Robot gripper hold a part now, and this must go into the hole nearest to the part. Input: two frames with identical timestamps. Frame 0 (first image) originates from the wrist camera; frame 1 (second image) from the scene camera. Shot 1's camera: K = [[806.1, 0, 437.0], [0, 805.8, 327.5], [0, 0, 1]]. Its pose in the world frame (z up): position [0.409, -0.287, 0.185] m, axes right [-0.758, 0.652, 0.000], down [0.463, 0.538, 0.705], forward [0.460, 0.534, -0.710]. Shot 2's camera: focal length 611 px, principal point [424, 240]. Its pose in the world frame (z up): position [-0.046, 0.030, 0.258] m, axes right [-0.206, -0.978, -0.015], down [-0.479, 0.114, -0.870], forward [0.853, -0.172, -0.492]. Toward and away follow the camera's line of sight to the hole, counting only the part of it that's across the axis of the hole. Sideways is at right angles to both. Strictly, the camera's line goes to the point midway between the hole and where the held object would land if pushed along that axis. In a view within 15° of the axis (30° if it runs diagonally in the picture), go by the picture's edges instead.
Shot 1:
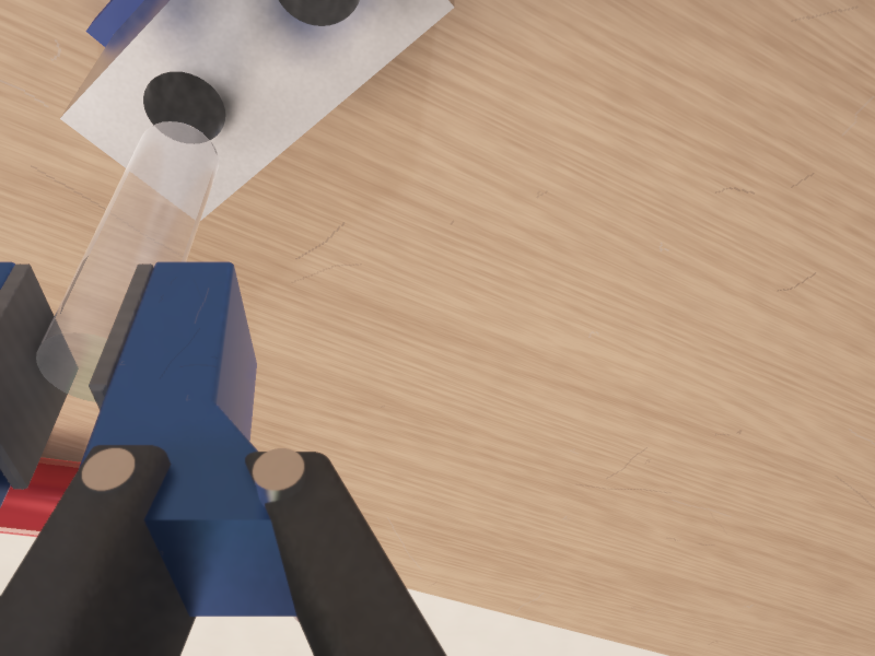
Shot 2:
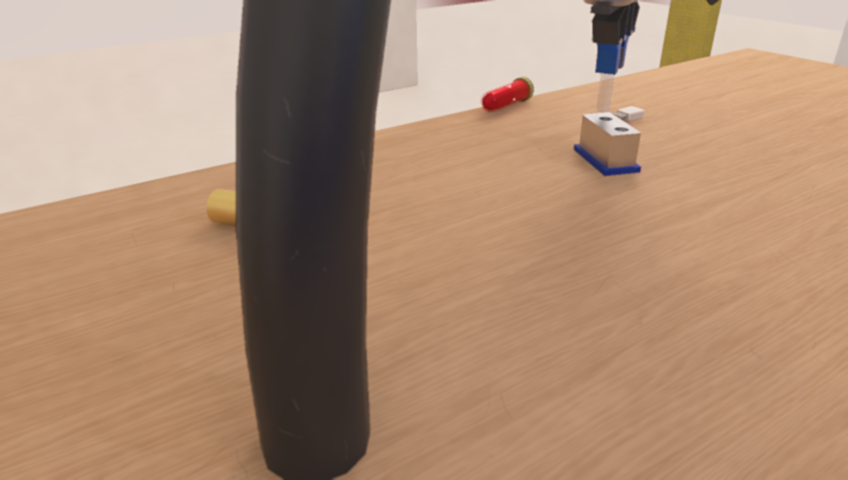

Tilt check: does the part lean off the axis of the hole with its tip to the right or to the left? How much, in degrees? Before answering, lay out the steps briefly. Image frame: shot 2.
Tip at [602, 110]
30 mm back along its center line: [606, 80]
If it were straight, that would be at [606, 80]
The difference has a component of 0.0 px to the right
At about 1.09 px/mm, that's 0.0 / 1.09 = 0.0 mm
Its rear end leans asin(0.0 / 30) = 0° that way
Answer: 0 degrees
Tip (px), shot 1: [180, 152]
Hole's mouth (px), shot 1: [184, 109]
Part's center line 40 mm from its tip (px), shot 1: [110, 322]
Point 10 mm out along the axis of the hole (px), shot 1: [170, 141]
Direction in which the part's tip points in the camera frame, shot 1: [0.00, -0.70, 0.71]
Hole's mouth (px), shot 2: [605, 118]
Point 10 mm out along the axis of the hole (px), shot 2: [607, 108]
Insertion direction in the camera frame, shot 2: [0.01, 0.87, 0.49]
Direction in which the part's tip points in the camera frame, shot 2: [0.01, 0.87, 0.49]
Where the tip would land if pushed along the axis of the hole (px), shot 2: [601, 118]
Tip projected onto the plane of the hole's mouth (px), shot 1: [190, 129]
